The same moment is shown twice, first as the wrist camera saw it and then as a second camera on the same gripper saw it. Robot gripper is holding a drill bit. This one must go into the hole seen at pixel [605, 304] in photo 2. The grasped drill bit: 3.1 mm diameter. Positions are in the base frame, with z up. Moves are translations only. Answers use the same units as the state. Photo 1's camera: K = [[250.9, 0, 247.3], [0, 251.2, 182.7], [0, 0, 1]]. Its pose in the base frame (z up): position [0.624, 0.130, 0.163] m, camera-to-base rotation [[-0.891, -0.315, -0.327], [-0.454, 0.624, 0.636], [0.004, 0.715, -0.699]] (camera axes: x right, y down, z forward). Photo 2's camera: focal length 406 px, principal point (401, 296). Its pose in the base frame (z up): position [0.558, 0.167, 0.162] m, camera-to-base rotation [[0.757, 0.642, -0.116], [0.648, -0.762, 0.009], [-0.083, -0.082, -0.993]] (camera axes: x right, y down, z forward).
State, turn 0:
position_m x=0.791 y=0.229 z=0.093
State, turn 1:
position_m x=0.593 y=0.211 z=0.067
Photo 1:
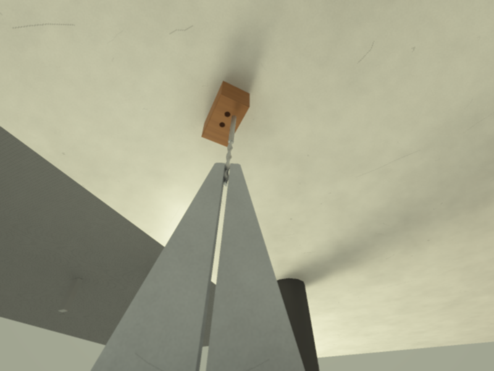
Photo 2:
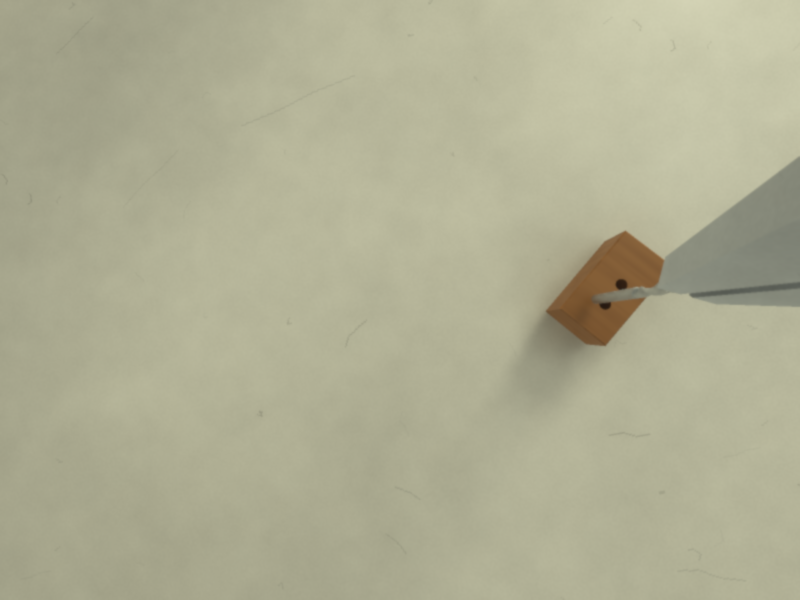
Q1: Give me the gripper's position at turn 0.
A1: x=0.791 y=0.229 z=0.093

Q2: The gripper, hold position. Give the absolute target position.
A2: x=0.593 y=0.211 z=0.067
